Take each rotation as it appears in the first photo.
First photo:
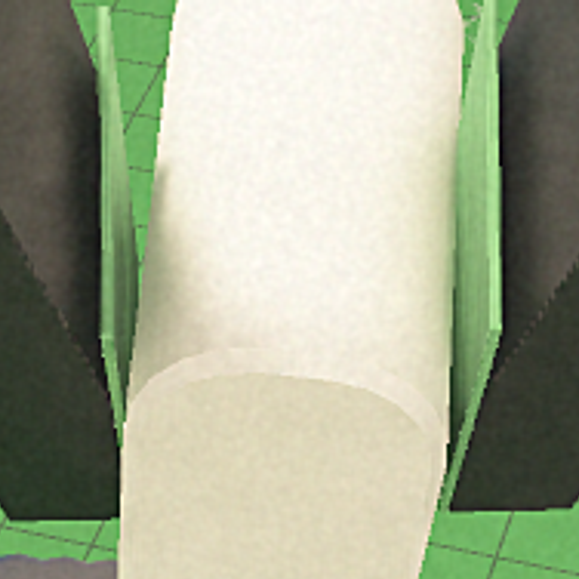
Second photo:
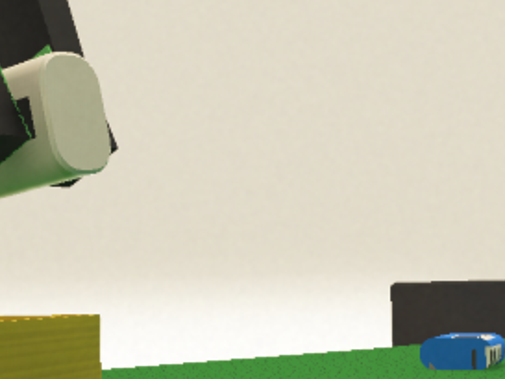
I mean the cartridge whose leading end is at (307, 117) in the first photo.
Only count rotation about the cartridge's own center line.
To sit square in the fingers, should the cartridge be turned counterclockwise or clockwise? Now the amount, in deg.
5° counterclockwise
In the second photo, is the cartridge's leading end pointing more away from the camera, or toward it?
Toward
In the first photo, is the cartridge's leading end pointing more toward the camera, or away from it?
Away
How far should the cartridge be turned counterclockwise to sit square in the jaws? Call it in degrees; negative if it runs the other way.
5
